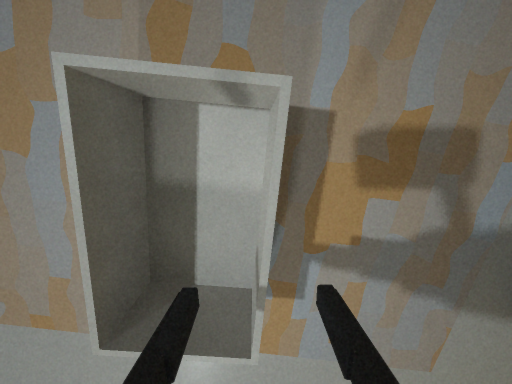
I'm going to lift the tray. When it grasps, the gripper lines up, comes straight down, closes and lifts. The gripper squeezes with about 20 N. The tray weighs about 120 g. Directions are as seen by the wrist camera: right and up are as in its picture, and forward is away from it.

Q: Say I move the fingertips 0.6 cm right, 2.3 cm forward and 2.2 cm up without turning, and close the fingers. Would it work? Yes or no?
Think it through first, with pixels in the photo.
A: Open fingertips: [221, 236] and [315, 234]
Their height above the table: 3.5 cm
Way in: clear.
The fingers overlap it by 2.1 cm from their tips.
Width at the pads: 0.4 cm
Once gripped, the pads press on it head-on.
Weight: about 120 g
Center of mass: [196, 213], 4.3 cm horizontally from the middle of where it's gripped
The pads can hold that.
Answer: Yes

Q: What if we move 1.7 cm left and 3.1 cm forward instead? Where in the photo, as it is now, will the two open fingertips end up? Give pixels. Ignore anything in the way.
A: [185, 270] and [272, 268]

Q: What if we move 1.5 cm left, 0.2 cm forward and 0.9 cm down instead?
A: [167, 313] and [281, 311]

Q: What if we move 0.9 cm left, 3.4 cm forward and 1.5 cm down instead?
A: [199, 293] and [285, 291]

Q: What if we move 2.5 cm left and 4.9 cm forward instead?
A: [183, 260] and [259, 258]

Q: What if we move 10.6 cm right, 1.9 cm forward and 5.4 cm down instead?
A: [402, 377] and [499, 375]
